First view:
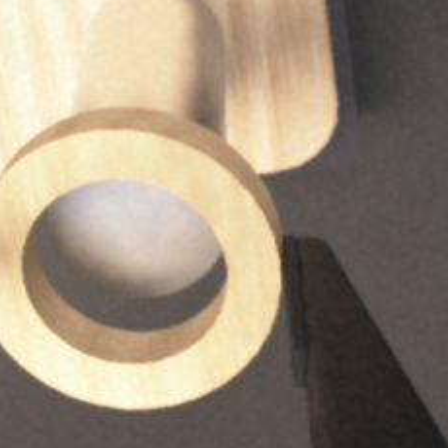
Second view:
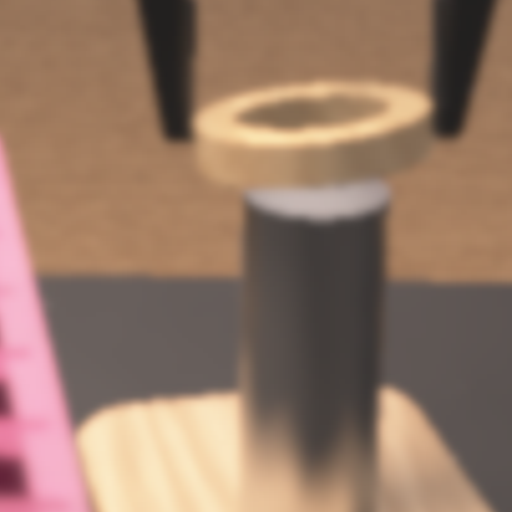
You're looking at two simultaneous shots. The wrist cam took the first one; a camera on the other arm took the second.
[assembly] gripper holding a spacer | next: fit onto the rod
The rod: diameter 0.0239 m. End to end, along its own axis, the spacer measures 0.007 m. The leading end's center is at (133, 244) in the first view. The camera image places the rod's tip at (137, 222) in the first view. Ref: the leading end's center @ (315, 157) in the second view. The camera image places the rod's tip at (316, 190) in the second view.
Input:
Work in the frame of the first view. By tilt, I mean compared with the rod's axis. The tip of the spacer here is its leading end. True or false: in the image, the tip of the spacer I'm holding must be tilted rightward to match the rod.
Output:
False
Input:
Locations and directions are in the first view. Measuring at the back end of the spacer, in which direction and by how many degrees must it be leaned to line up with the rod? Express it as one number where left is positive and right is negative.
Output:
-6°
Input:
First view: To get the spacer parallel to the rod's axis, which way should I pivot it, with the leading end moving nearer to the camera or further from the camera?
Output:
Nearer
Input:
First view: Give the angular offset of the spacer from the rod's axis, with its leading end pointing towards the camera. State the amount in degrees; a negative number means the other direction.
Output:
-4
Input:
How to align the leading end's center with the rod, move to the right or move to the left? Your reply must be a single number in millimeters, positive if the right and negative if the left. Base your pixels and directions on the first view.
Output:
0
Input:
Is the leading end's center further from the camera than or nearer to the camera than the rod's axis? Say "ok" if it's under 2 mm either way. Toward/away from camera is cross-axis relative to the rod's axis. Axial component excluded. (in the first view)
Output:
ok
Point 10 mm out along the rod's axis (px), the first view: (133, 266)
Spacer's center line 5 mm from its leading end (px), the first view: (127, 264)
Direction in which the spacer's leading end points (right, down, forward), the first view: [0.09, -0.30, 0.95]
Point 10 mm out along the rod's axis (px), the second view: (317, 130)
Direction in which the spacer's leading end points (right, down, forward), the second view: [0.08, 0.99, 0.14]
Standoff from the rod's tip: 6 mm
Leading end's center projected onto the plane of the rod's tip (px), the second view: (314, 189)
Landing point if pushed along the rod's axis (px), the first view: (135, 220)
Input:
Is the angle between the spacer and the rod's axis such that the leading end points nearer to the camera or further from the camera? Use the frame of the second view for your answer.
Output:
Nearer
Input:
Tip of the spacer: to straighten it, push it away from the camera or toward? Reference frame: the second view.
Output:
Away
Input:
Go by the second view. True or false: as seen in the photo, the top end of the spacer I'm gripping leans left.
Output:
True
